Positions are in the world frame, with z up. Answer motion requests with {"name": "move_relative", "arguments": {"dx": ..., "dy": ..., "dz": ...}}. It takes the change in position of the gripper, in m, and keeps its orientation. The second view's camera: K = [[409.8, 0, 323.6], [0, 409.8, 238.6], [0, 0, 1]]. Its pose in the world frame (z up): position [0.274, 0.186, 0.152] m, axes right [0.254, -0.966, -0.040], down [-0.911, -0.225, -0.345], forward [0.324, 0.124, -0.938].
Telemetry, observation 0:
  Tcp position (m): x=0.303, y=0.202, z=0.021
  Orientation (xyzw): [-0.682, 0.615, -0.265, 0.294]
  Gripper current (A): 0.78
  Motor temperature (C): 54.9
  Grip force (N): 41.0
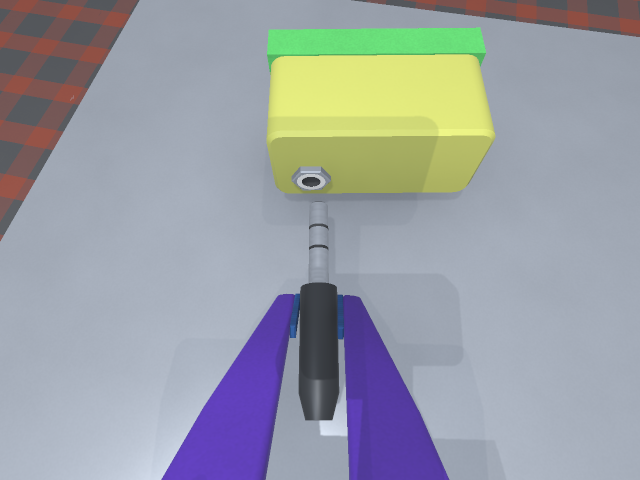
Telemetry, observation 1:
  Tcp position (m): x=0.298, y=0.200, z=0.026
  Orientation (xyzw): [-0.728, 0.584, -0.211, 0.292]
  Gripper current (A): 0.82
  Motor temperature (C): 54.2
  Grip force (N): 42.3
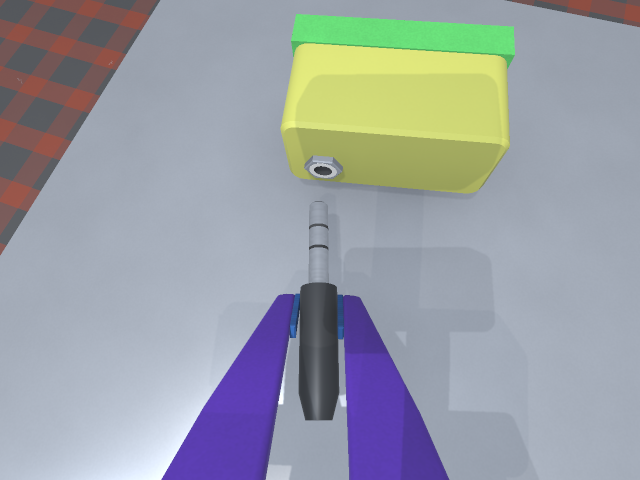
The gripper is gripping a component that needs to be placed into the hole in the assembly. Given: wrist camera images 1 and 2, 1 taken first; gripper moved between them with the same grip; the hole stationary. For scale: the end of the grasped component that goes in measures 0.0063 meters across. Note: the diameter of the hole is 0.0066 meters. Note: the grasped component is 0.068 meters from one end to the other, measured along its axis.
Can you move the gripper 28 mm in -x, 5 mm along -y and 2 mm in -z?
{"name": "move_relative", "arguments": {"dx": -0.028, "dy": -0.005, "dz": -0.002}}
